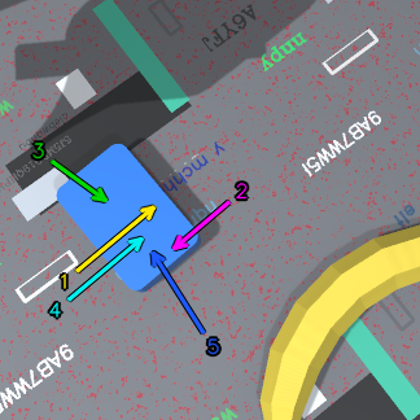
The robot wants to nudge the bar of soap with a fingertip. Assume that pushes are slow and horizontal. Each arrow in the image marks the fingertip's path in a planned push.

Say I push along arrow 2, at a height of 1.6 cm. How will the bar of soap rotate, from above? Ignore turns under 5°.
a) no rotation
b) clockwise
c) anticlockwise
b
